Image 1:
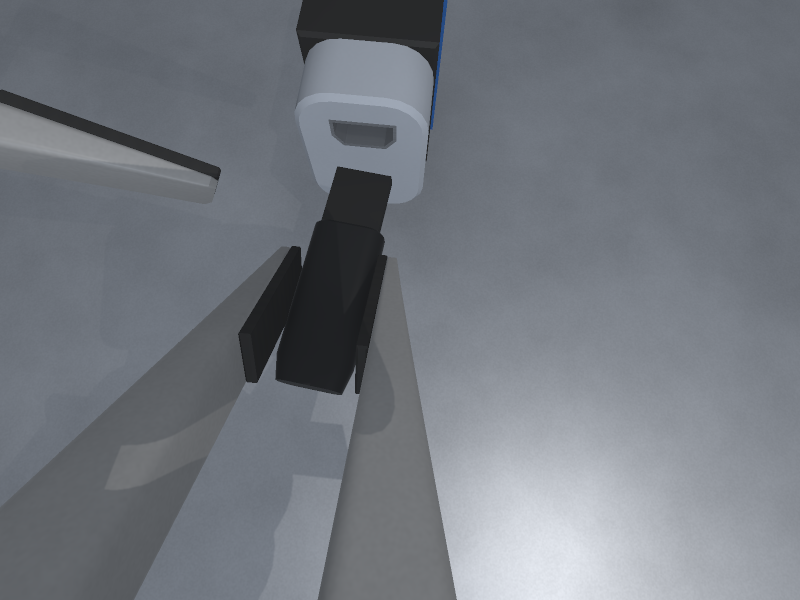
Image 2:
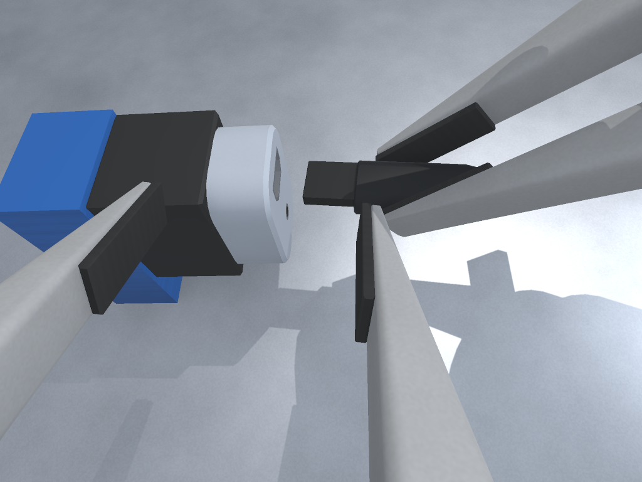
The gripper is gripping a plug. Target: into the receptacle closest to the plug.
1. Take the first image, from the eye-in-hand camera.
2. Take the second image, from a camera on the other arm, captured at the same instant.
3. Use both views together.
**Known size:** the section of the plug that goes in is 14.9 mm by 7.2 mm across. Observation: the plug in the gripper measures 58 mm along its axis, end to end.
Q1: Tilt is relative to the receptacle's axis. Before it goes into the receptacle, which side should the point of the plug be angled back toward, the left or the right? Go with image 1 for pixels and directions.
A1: It should be angled back toward the left.
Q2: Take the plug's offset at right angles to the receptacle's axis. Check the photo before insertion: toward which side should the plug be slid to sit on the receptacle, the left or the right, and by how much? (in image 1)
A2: The left, 2 mm
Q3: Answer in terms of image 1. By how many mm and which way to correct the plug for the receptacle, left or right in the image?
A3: 2 mm left
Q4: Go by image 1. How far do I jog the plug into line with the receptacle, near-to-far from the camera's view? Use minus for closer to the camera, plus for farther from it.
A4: -6 mm
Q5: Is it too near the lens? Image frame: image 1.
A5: No
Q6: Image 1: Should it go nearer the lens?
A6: Yes
